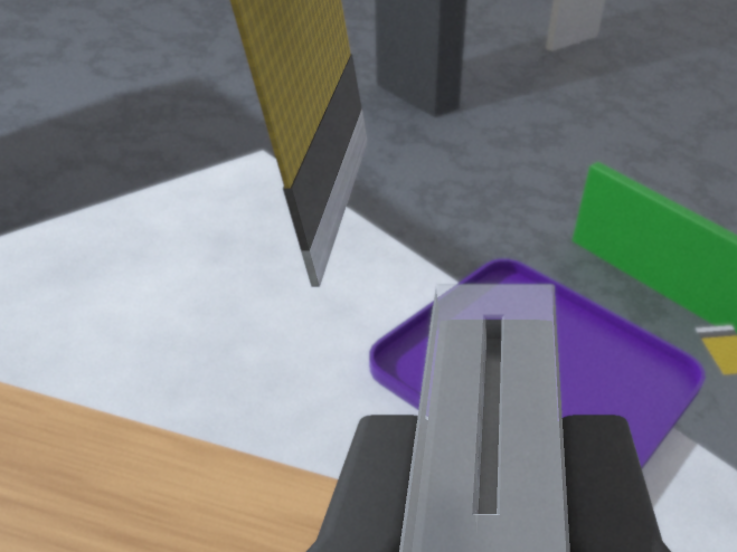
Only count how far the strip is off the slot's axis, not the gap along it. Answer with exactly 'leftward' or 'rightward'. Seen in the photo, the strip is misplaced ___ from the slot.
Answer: leftward
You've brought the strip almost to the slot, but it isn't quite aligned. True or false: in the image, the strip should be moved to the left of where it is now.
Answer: False
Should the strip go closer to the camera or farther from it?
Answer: Closer
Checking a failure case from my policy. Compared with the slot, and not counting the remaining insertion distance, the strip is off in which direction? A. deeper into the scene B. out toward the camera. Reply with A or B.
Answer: A
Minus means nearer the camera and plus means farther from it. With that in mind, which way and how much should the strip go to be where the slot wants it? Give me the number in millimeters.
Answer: -15.1 mm
